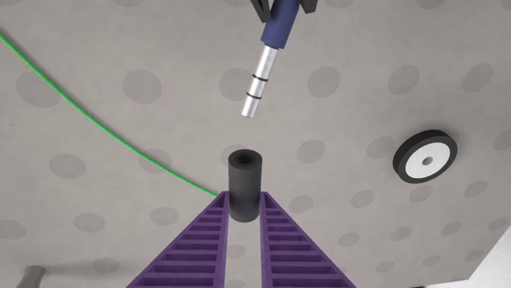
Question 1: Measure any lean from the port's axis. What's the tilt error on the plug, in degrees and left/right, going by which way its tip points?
18° left

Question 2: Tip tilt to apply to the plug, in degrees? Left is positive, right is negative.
-18°

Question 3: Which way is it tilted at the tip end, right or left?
left

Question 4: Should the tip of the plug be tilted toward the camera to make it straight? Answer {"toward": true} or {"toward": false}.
{"toward": false}

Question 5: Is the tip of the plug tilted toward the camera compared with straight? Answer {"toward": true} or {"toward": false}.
{"toward": true}
